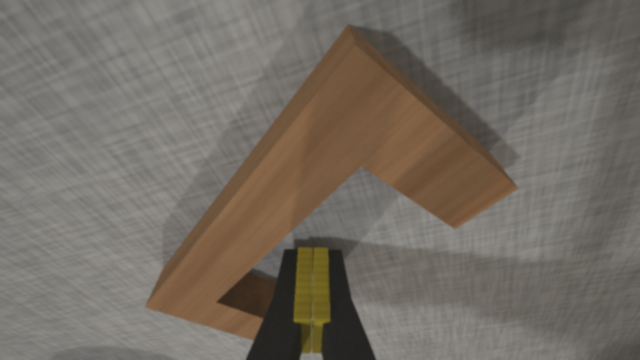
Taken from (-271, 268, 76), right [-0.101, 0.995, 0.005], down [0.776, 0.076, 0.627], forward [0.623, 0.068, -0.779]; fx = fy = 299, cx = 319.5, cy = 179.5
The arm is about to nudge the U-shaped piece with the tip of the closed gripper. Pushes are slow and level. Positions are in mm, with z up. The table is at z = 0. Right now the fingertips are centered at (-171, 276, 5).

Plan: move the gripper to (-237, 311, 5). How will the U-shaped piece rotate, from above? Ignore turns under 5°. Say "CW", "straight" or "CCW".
CCW
